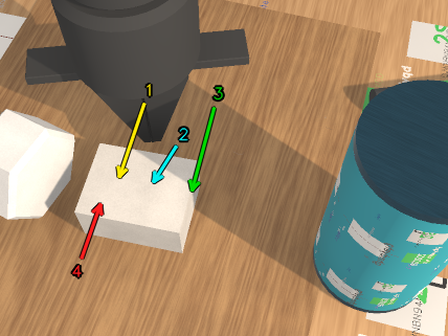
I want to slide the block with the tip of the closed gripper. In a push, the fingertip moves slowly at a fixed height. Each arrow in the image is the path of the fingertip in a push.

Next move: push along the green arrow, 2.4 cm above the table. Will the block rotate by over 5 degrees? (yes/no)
yes

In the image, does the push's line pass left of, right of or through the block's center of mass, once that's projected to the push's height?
Right of it

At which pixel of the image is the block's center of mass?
[140, 197]

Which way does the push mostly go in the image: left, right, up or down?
down

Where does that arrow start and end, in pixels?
From [214, 108] to [192, 190]
